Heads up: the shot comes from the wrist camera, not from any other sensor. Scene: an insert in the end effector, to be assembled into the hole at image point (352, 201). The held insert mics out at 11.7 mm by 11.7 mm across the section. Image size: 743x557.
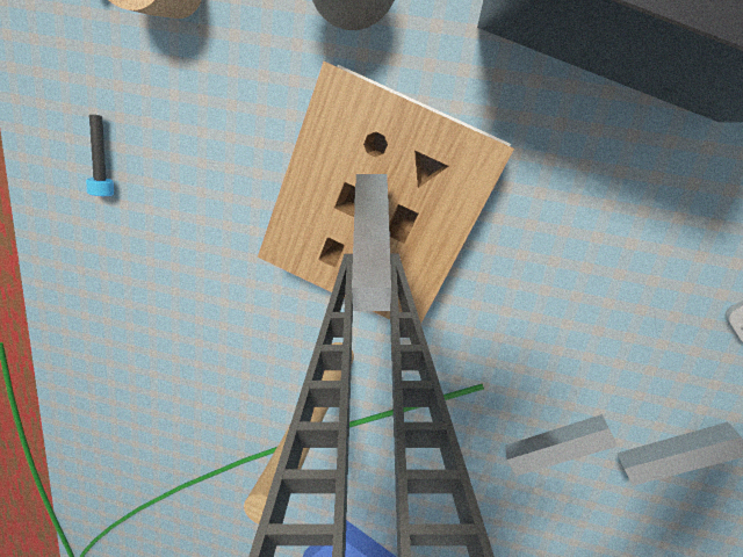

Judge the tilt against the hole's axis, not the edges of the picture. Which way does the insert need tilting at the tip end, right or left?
Right
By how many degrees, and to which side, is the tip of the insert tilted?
9° to the left
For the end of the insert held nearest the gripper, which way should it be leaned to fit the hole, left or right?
left
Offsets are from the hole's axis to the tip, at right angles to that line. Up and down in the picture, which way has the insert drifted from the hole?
Up
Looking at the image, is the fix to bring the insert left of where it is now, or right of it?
The fix is to bring it left.
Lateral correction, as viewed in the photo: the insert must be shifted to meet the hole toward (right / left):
Left
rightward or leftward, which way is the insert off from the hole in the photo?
rightward
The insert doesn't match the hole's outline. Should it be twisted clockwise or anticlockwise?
clockwise
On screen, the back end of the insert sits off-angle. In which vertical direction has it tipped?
Down
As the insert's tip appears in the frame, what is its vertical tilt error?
Tip tilted up
